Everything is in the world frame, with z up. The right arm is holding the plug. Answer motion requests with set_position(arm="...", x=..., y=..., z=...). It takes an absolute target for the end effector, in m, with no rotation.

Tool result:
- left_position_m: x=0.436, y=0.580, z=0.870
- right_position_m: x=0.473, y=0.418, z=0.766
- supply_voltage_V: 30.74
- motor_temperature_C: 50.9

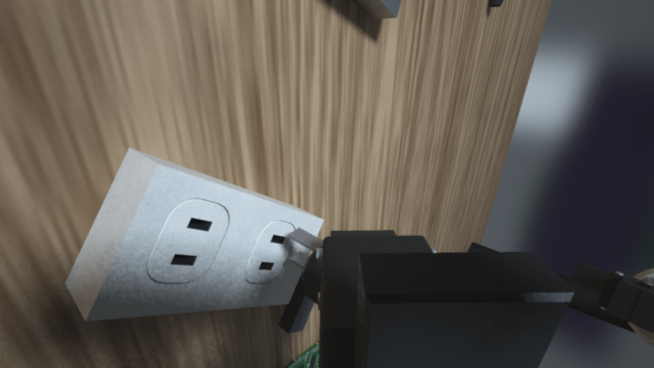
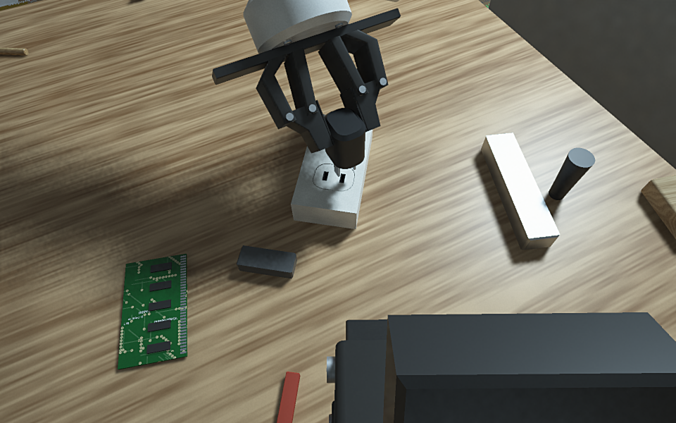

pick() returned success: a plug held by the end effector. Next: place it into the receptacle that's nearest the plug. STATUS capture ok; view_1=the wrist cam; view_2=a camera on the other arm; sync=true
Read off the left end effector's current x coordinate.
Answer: 0.436
